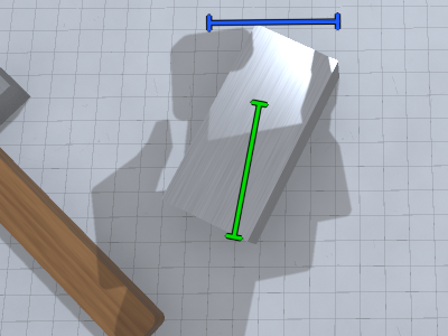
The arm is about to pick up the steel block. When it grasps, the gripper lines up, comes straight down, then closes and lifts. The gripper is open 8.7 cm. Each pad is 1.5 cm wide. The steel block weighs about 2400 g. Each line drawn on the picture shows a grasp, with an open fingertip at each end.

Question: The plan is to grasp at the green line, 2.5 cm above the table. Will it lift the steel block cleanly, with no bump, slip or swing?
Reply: No.
